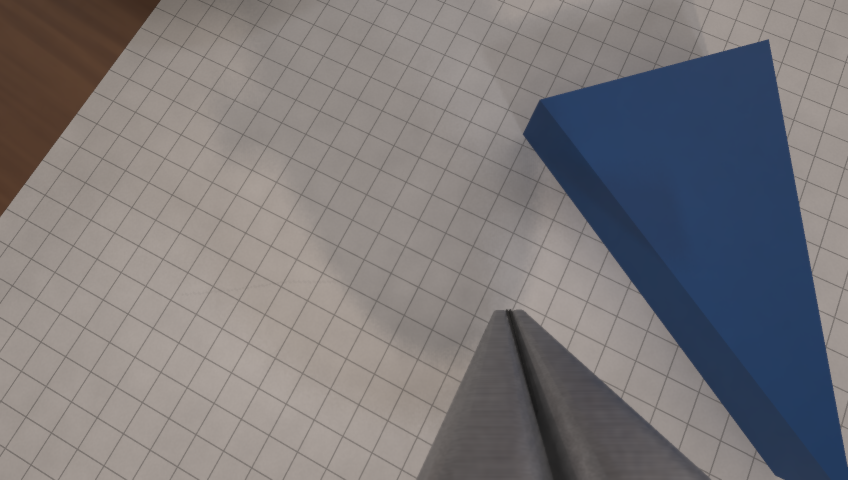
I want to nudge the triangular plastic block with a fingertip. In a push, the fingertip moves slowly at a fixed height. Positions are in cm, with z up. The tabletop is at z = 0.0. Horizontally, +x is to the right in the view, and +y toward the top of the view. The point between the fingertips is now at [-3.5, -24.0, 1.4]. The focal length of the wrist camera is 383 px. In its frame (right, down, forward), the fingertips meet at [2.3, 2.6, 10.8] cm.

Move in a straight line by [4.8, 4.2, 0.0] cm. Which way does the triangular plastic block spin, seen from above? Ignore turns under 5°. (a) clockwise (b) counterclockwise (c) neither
a

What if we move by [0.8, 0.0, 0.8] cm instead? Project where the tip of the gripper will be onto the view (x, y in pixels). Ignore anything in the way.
[541, 333]

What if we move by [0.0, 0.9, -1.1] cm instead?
[497, 299]

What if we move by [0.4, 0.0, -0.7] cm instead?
[514, 330]
